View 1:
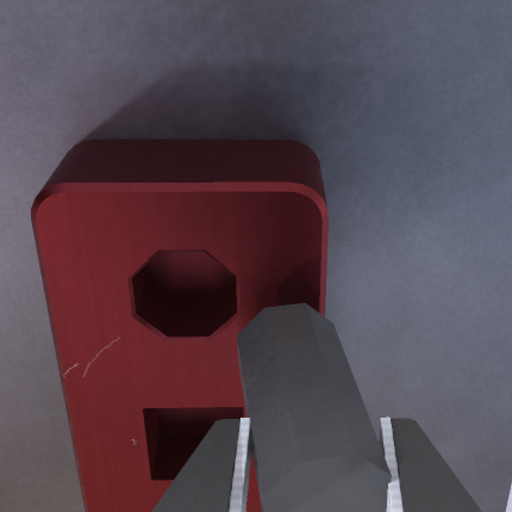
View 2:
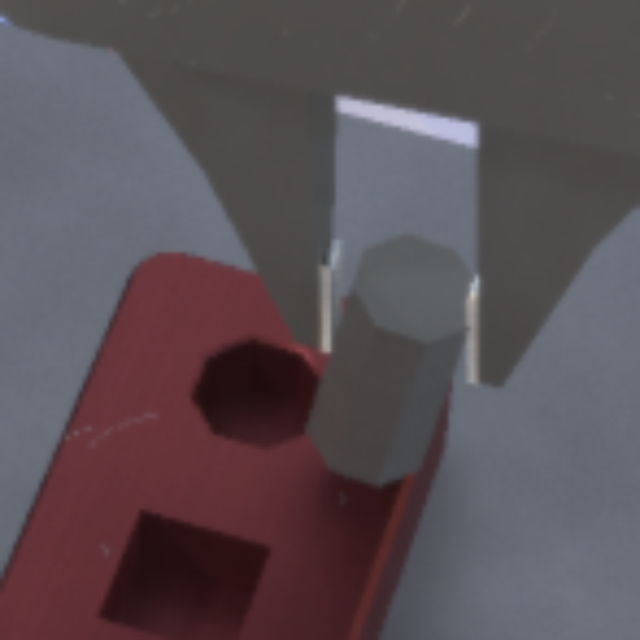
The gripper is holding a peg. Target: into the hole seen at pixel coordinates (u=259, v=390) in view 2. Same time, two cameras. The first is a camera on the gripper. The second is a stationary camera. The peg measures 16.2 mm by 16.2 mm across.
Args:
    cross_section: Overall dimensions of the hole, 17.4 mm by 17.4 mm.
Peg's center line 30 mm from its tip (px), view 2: (412, 300)
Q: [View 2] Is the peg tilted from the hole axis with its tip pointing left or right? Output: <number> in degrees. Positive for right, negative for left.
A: -8.1
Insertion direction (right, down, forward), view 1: [-0.04, -0.46, 0.89]
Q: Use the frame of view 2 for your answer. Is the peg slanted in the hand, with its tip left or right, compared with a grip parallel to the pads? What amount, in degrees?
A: Left, 11.3 degrees
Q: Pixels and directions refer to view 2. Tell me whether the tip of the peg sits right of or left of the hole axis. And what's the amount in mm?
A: Right, 15.3 mm
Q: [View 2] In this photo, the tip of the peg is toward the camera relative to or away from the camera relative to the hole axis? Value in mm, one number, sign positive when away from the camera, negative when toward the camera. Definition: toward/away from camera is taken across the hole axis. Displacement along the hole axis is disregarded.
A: -9.6
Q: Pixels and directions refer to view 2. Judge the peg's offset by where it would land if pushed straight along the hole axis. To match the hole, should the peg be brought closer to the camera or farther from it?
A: Farther
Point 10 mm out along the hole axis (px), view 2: (262, 345)
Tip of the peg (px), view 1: (286, 345)
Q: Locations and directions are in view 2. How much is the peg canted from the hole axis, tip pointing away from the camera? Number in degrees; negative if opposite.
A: 1.8
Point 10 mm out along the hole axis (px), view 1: (178, 333)
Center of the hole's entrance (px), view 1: (185, 297)
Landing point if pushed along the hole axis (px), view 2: (366, 457)
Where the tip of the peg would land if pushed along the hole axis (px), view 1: (285, 325)
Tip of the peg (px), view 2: (368, 431)
